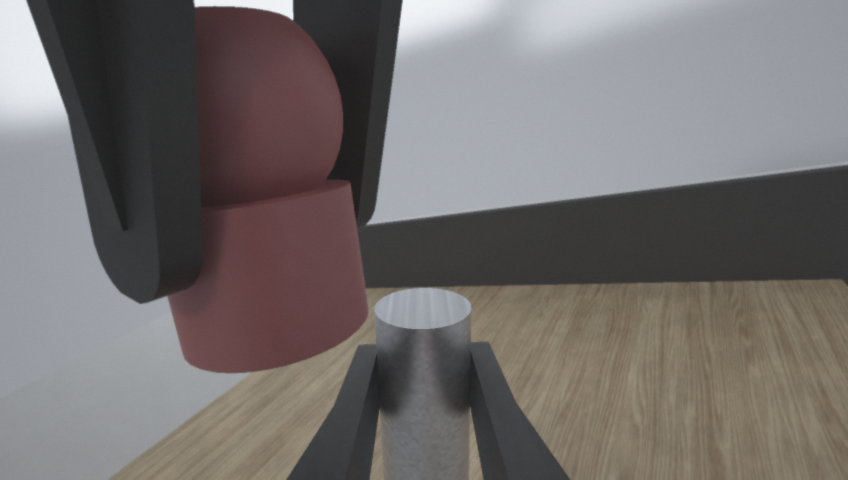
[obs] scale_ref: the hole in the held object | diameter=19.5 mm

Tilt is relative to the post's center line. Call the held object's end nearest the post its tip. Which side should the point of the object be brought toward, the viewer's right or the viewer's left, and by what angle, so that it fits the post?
The viewer's left, 5°
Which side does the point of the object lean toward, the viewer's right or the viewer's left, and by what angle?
The viewer's right, 5°
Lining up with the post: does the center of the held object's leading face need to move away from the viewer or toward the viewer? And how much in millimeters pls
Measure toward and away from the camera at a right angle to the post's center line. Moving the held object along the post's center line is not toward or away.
18.2 mm away
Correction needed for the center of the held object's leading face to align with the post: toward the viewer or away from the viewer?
Away
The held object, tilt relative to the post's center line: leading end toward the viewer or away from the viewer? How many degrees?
2 degrees toward
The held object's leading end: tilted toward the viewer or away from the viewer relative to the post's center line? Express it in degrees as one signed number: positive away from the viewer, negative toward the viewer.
-2
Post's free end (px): (422, 306)
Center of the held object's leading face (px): (281, 326)
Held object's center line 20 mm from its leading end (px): (253, 187)
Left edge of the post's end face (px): (374, 310)
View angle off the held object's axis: 68 degrees
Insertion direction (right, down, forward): [0.02, 0.96, 0.27]
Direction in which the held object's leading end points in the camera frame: [0.10, 0.96, 0.25]
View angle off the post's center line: 65 degrees
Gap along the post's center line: 7.3 mm
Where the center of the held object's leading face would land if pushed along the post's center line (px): (286, 370)
